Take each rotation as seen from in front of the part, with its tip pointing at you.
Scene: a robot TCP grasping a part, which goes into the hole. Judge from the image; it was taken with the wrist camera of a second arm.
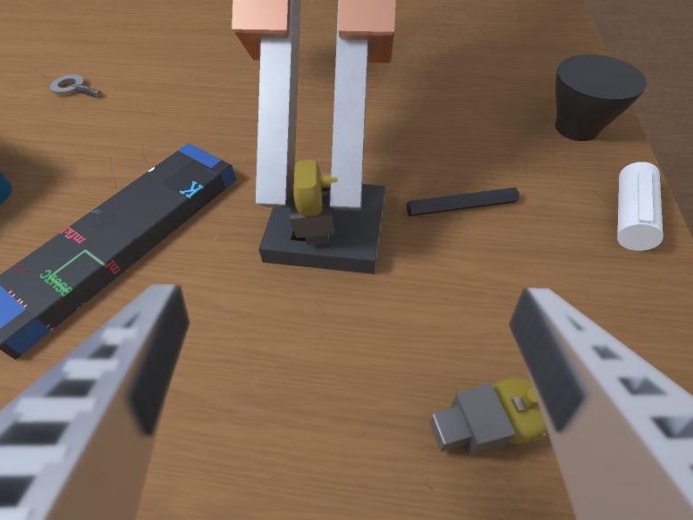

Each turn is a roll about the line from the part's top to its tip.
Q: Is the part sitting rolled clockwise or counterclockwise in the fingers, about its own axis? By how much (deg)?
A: Clockwise, 7°
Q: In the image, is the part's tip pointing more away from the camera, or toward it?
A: Away
